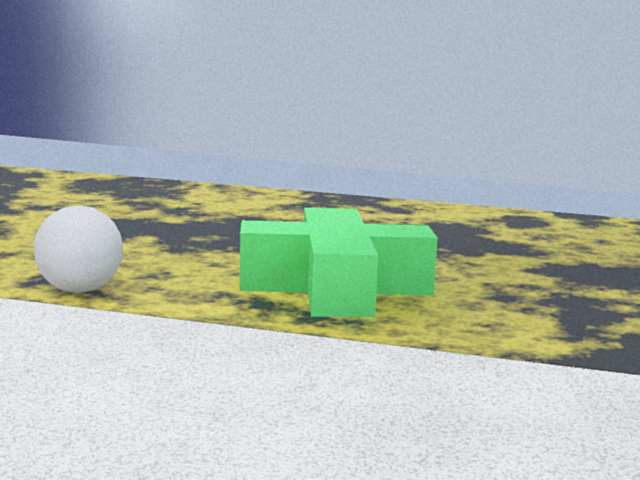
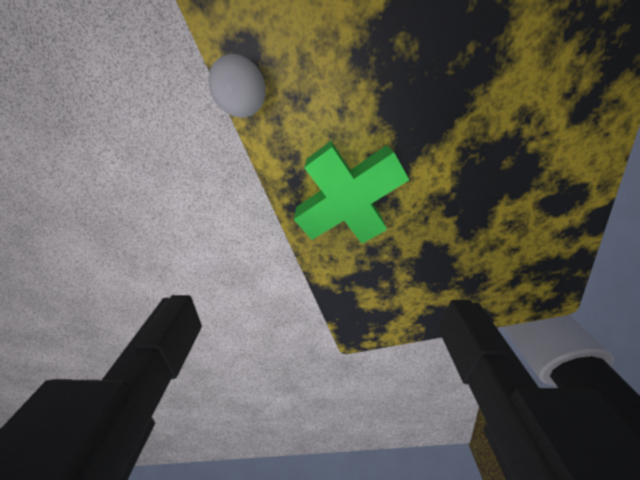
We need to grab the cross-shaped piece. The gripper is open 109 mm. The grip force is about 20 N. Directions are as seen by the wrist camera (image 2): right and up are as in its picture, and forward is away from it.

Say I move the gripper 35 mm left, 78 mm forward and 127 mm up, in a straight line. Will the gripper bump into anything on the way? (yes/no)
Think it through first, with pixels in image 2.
Path of the gripper's tip: [320, 313] to [274, 115]
Height above the table: 142 mm to 9 mm
Nothing is in the way.
Answer: no

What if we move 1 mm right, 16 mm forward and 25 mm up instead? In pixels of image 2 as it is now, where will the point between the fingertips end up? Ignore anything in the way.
[321, 254]

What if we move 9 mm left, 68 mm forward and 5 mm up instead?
[307, 278]

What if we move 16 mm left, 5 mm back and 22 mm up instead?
[282, 264]

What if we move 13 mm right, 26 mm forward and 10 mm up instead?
[344, 281]

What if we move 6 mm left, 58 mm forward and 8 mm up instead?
[310, 275]

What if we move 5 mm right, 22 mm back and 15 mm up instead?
[333, 289]

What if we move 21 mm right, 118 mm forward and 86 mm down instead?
[342, 369]

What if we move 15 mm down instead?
[320, 346]
